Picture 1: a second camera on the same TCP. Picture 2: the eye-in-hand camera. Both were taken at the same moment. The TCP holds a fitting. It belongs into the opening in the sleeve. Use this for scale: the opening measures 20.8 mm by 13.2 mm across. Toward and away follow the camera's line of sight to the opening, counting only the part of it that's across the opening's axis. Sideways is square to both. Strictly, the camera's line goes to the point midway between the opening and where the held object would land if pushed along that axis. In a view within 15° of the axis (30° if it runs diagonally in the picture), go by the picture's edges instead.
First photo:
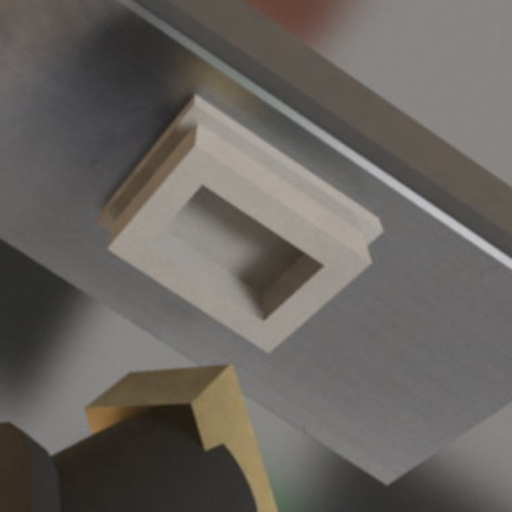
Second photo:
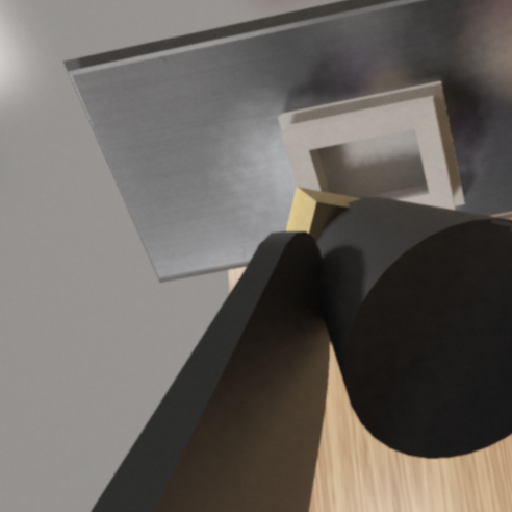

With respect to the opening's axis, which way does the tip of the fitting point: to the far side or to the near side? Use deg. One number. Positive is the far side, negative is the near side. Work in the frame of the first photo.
19

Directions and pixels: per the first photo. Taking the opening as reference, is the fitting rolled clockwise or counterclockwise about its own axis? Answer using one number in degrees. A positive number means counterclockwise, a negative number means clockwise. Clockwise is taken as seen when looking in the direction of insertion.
-30

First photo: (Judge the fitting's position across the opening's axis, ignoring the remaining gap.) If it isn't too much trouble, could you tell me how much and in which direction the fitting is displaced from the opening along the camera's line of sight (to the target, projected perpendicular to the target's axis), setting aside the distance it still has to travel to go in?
0.6 mm toward the camera

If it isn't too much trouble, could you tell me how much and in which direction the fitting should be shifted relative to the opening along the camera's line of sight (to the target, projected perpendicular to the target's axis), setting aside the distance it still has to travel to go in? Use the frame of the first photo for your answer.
0.6 mm away from the camera

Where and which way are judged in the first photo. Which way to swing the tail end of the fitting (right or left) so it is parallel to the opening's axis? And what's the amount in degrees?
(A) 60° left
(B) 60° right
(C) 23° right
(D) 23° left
C

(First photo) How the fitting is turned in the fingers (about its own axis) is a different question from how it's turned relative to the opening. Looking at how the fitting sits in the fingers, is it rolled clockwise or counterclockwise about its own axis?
clockwise

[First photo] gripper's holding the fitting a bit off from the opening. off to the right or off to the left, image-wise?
to the left

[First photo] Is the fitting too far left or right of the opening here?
left
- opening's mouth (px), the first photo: [234, 255]
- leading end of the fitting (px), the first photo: [211, 462]
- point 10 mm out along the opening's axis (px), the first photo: [235, 302]
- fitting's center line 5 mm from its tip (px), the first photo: [187, 490]
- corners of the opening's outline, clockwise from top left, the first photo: [202, 184], [324, 265], [263, 321], [147, 245]
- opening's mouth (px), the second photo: [369, 172]
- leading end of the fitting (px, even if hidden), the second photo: [355, 240]
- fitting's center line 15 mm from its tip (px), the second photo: [405, 280]
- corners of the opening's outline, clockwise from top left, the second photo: [308, 150], [415, 129], [429, 193], [327, 213]
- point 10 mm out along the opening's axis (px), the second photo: [363, 189]
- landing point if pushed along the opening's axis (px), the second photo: [380, 165]
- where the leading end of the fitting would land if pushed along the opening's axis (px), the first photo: [216, 251]

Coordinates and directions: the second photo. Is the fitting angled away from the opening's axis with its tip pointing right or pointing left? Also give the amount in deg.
25° left

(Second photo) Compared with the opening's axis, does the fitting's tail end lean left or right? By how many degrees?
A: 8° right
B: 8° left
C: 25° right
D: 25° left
C
